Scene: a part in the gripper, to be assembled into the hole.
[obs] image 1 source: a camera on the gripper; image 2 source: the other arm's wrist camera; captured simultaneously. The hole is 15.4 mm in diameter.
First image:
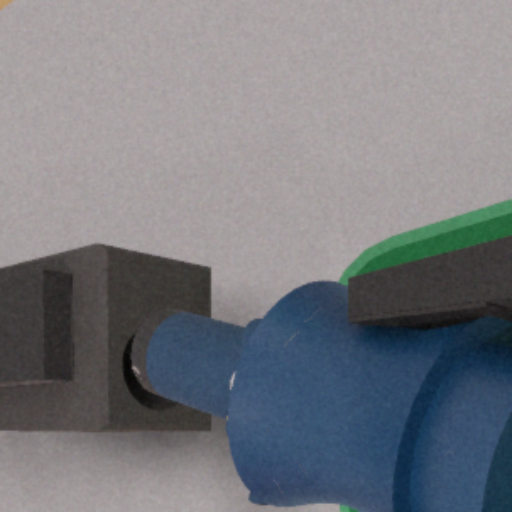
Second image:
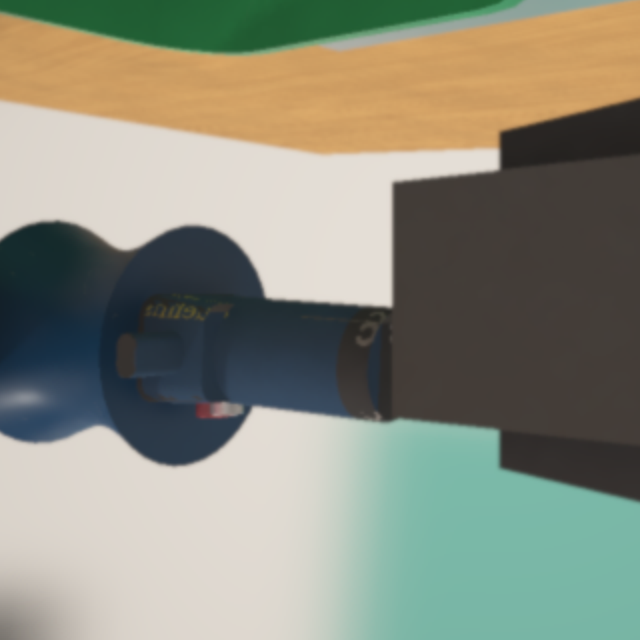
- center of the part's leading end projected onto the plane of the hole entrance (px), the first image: (124, 355)
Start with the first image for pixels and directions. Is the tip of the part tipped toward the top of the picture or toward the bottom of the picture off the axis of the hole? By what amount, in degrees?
15 deg up
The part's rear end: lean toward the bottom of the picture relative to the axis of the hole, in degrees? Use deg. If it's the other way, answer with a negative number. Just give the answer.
+15
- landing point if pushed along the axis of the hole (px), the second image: (465, 369)
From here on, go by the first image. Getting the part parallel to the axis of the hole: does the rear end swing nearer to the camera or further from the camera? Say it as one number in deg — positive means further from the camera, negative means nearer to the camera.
-1
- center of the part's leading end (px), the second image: (397, 365)
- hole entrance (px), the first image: (158, 368)
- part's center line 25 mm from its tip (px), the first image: (274, 385)
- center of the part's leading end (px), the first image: (165, 351)
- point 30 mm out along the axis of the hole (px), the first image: (276, 358)
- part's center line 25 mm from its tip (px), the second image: (237, 349)
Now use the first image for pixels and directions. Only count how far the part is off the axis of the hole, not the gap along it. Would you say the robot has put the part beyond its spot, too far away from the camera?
No
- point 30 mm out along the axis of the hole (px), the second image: (291, 306)
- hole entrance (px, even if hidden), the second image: (455, 308)
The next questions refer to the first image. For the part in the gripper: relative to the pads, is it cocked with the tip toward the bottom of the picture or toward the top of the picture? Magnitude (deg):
15 deg up
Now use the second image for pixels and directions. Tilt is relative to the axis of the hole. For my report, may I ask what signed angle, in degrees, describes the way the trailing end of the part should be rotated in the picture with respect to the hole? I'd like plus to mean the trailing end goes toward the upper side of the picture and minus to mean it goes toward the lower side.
-2°
